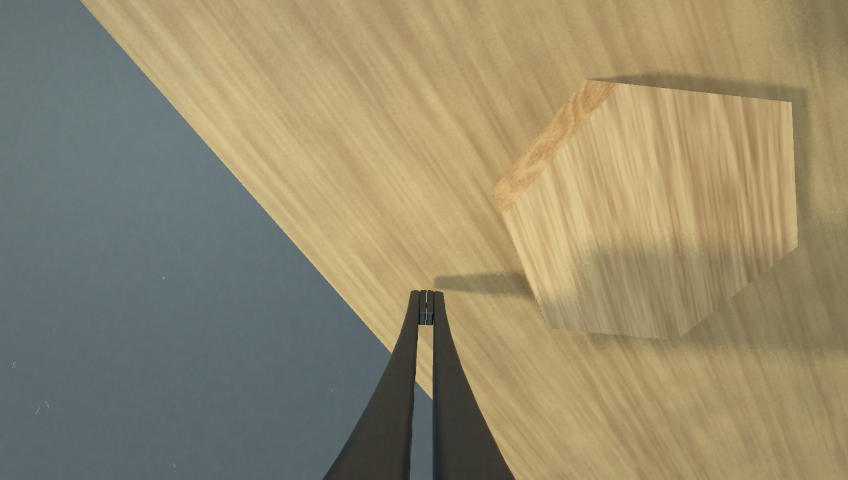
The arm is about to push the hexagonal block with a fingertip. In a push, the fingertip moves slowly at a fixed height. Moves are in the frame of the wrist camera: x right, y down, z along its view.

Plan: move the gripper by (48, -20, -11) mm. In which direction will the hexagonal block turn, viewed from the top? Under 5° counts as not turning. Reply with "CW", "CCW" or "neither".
neither

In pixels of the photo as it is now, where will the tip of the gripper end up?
(564, 241)

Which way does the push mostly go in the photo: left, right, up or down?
right

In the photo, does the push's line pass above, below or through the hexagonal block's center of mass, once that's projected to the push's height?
Through it

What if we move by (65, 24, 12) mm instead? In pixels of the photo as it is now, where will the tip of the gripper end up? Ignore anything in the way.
(584, 349)

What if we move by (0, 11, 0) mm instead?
(426, 324)
